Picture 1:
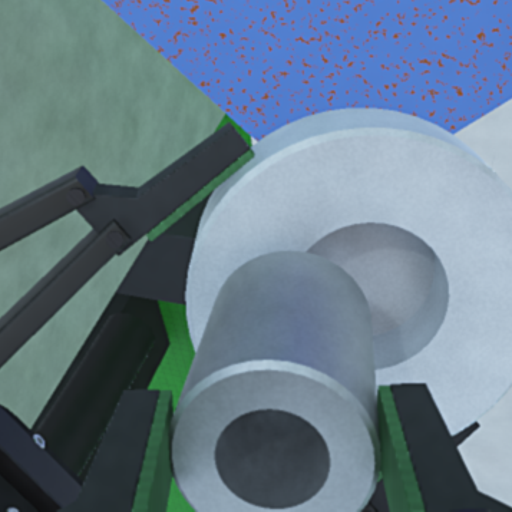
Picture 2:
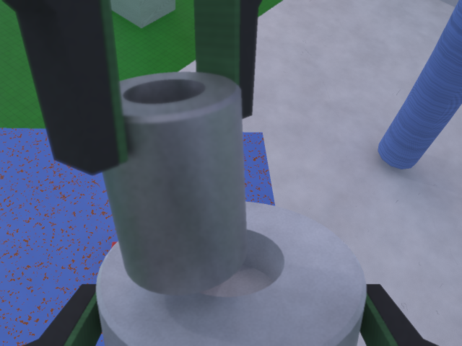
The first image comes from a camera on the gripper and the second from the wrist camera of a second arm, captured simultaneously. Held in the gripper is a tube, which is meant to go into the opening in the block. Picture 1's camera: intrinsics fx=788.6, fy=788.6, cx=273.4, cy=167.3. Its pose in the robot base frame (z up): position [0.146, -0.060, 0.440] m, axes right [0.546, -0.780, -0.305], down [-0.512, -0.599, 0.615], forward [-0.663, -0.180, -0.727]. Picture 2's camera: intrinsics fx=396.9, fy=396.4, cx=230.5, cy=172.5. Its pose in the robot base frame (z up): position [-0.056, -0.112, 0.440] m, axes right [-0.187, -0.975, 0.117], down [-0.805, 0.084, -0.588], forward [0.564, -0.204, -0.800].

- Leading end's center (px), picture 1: (291, 325)
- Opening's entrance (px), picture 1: (368, 298)
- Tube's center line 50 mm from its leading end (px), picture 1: (273, 451)
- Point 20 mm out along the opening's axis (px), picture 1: (379, 334)
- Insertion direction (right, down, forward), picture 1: [-0.01, -0.27, 0.96]
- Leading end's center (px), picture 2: (186, 249)
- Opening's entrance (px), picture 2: (227, 257)
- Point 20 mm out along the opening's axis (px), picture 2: (227, 211)
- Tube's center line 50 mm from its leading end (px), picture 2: (166, 100)
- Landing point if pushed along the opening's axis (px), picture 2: (188, 286)
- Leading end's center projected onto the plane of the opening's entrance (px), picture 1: (289, 298)

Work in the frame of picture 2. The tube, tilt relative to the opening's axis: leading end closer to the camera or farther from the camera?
Farther

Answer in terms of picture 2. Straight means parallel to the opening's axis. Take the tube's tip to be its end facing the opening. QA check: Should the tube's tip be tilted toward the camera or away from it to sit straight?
The tip should be tilted 4° toward the camera.

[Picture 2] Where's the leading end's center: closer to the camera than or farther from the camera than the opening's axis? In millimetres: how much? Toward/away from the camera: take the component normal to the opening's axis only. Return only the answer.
Closer, 15.5 mm

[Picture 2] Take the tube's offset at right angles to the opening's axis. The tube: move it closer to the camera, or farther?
Farther

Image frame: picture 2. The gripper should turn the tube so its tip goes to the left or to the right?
So the tip goes to the left.
